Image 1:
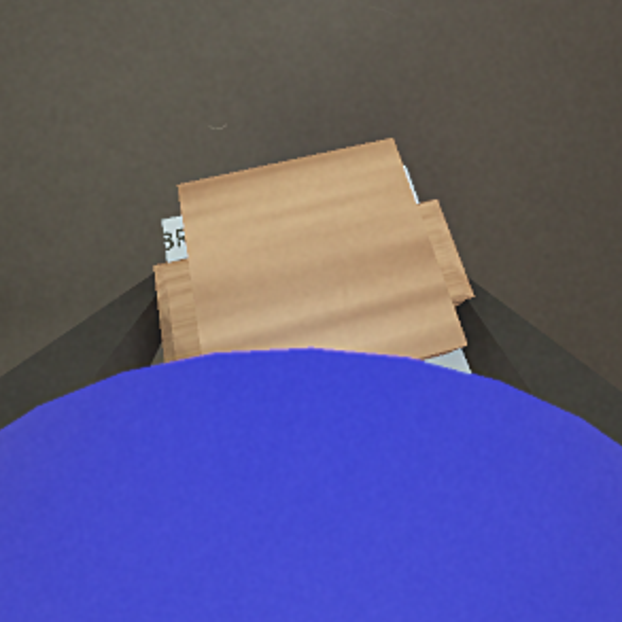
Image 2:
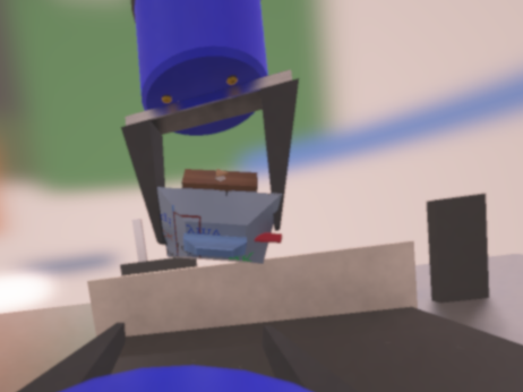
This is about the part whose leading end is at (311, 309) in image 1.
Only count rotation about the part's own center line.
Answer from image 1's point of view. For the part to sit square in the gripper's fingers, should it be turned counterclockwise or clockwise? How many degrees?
15.2° clockwise
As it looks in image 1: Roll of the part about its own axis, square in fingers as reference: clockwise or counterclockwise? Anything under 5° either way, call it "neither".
Counterclockwise
